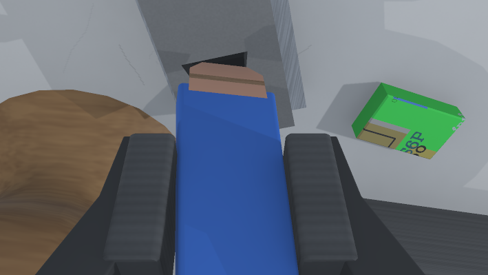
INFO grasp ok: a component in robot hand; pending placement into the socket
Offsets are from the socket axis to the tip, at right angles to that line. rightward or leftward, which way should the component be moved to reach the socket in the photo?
leftward
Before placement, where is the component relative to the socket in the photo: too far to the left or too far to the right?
It's too far to the right.
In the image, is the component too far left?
No
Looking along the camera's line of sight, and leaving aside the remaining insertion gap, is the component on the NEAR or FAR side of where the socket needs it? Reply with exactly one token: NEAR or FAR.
NEAR
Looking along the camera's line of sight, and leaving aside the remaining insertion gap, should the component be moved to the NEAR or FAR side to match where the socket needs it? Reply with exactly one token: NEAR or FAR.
FAR
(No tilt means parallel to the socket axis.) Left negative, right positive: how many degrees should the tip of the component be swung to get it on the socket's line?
2°
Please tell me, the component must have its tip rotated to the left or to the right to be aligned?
To the right.
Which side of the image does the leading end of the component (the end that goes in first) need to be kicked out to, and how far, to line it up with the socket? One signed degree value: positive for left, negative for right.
-2°
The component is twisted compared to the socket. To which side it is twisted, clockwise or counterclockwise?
Clockwise
